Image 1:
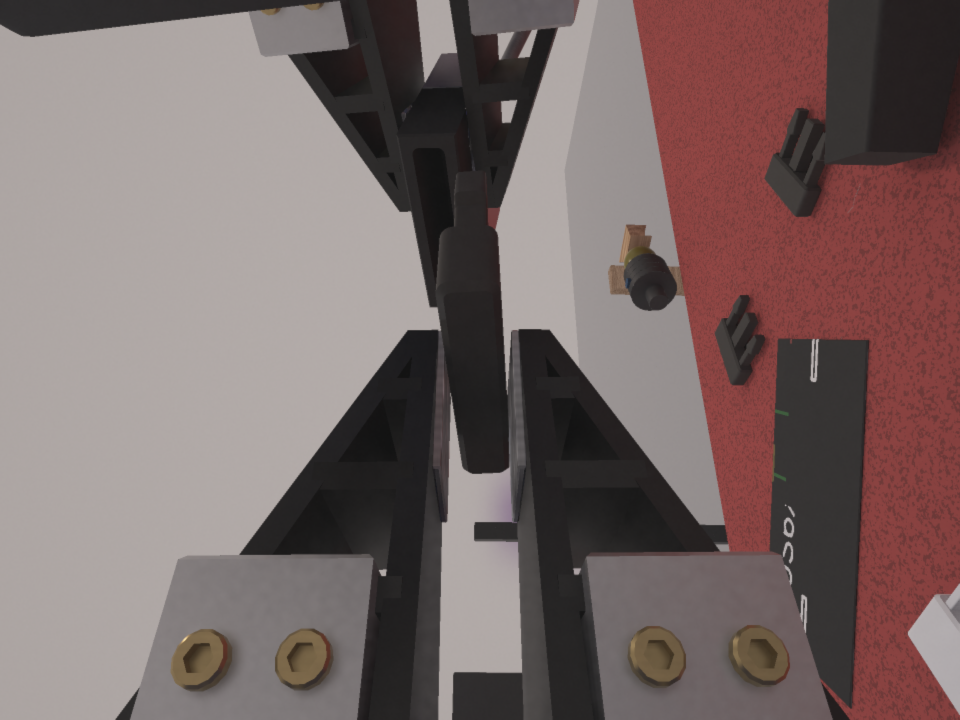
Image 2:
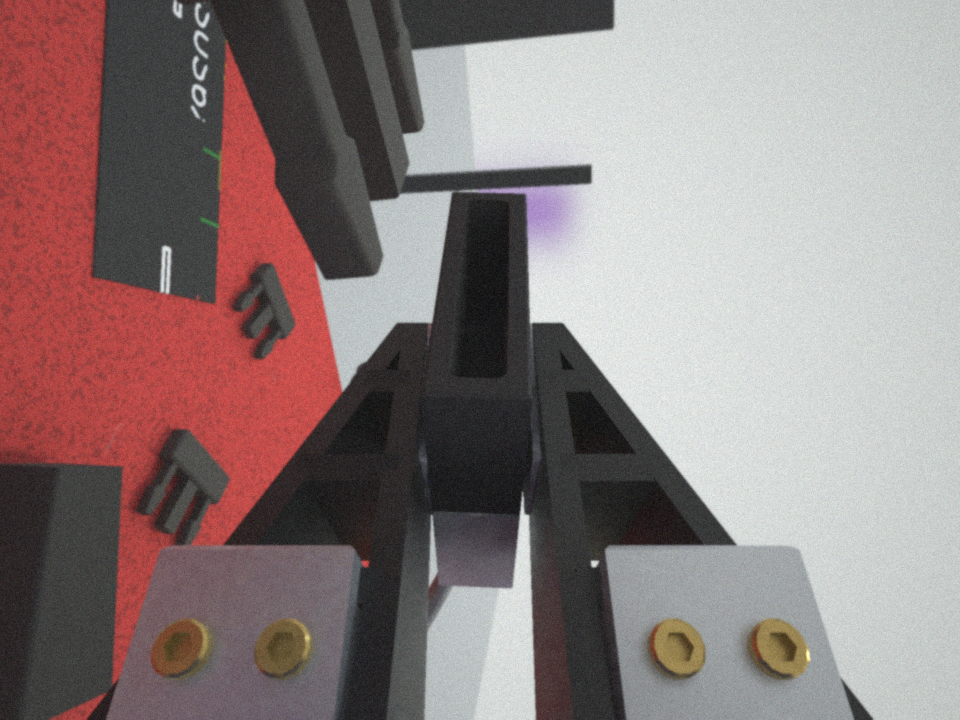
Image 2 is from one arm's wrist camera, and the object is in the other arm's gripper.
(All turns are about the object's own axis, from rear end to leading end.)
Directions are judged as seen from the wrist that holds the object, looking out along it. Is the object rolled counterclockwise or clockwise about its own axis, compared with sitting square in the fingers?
Counterclockwise
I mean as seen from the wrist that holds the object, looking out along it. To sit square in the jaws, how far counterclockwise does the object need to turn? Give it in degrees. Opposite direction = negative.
-3.8
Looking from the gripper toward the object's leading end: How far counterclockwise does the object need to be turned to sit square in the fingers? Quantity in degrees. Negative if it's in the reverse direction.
-3.8
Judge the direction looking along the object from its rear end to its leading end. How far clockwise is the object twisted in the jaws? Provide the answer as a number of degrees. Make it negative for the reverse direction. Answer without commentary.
-3.8
